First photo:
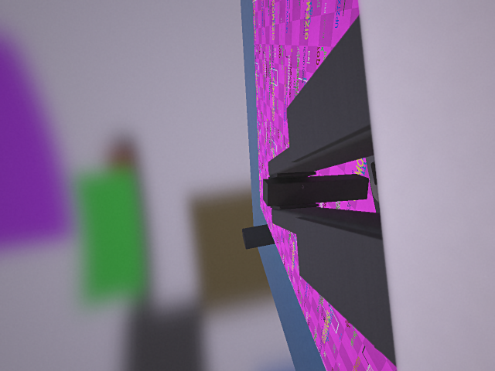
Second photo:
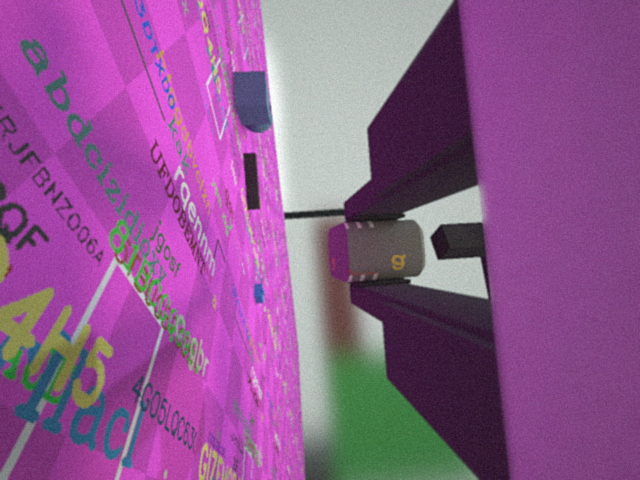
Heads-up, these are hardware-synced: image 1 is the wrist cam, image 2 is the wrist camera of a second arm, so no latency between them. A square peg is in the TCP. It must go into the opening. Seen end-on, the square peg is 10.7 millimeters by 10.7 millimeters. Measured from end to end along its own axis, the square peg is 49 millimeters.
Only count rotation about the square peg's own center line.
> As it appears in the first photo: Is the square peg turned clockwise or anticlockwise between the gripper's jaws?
Clockwise
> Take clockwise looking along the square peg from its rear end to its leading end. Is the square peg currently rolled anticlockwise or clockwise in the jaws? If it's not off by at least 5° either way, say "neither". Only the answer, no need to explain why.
Clockwise
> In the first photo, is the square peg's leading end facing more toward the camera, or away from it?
Away
